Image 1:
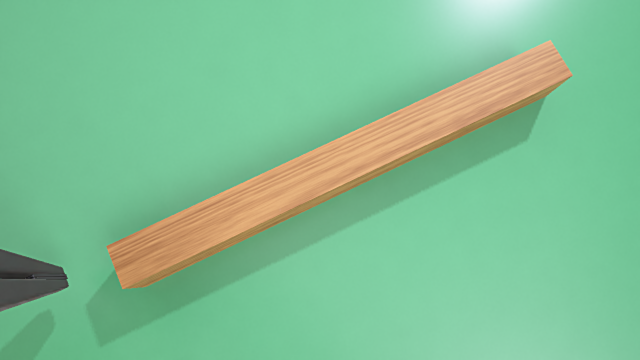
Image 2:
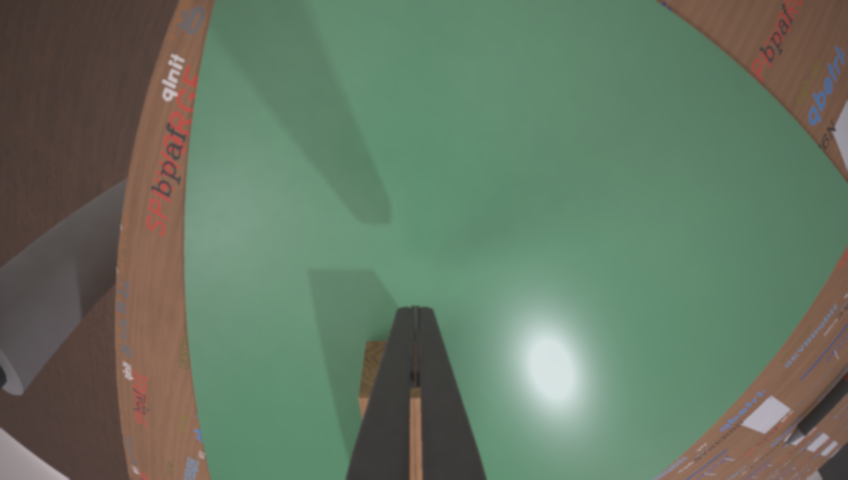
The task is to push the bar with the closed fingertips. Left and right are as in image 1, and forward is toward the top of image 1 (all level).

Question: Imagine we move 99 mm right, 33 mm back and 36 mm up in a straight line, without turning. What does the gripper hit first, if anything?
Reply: Nothing
